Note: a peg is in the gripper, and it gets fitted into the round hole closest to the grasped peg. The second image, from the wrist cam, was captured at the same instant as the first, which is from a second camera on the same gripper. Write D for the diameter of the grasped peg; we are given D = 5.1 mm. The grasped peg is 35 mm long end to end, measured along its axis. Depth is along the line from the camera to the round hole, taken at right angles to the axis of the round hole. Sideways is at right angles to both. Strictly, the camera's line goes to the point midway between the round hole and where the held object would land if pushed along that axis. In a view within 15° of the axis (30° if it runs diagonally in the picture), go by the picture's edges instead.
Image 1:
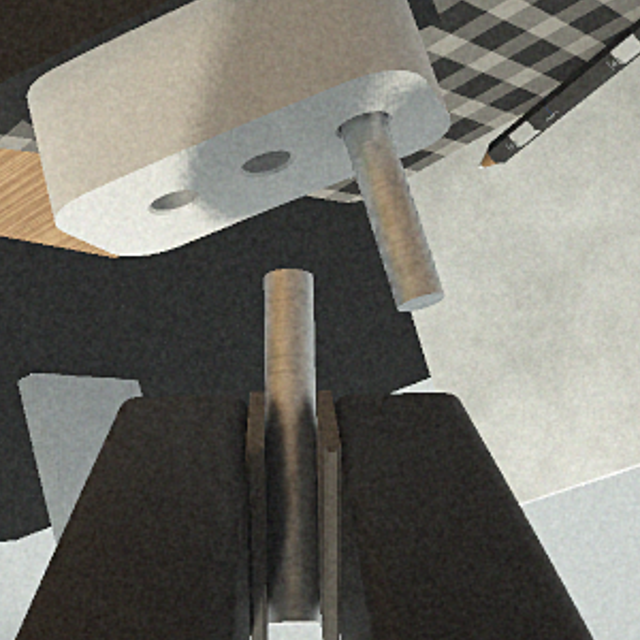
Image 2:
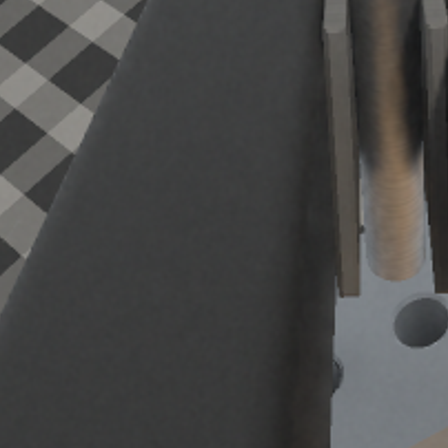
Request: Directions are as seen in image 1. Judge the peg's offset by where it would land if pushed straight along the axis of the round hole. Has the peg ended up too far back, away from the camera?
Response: No
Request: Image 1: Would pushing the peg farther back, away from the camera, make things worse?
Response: No
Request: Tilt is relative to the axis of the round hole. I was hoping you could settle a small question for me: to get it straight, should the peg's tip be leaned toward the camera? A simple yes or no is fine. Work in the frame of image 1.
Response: Yes
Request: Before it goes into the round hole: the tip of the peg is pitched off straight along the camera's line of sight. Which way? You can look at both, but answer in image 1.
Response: Away from the lens
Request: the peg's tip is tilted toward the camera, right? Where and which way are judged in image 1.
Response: no
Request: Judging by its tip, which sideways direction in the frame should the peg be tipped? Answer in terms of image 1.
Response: Left
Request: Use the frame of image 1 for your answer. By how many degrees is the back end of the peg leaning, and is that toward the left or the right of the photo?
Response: 14°, toward the left.
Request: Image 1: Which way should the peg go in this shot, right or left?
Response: It should go right.
